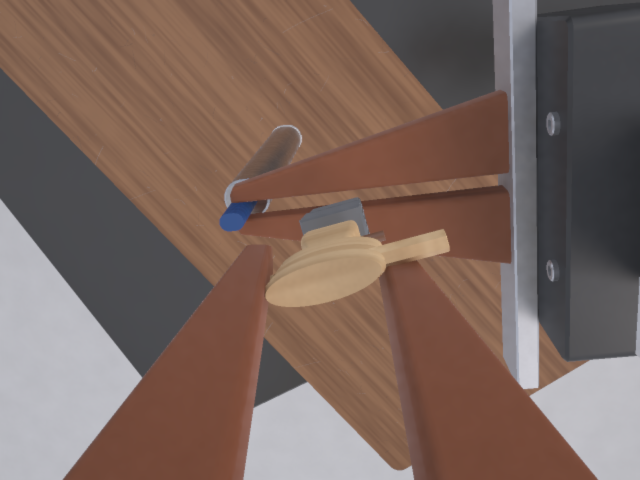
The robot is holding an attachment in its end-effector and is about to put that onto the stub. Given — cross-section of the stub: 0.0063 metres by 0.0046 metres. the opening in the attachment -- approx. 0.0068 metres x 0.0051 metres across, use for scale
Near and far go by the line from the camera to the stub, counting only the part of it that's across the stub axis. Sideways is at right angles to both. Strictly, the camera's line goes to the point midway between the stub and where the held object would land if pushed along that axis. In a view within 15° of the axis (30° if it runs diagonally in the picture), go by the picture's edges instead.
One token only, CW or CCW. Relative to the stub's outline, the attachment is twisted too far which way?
CCW
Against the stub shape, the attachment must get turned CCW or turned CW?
CW
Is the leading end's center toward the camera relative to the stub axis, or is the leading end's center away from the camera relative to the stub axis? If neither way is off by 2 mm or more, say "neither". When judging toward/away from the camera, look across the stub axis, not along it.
Toward
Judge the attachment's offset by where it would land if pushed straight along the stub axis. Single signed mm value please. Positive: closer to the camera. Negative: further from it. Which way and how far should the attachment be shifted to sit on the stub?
-10.2
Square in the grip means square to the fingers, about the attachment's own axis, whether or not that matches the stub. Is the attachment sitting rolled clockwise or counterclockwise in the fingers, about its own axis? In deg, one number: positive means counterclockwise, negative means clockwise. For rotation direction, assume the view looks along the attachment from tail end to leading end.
16
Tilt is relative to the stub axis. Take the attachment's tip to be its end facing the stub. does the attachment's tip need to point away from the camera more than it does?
no
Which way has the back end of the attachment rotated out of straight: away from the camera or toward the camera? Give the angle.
Toward the camera, 11°
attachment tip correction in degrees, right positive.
-4
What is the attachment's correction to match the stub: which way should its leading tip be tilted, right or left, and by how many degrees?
Left, 4 degrees
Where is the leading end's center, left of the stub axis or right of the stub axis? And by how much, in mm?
25.4 mm right
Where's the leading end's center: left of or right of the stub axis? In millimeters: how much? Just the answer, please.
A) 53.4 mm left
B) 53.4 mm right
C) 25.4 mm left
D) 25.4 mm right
D
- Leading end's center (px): (340, 224)
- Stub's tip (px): (231, 222)
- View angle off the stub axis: 22°
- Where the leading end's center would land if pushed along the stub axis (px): (340, 222)
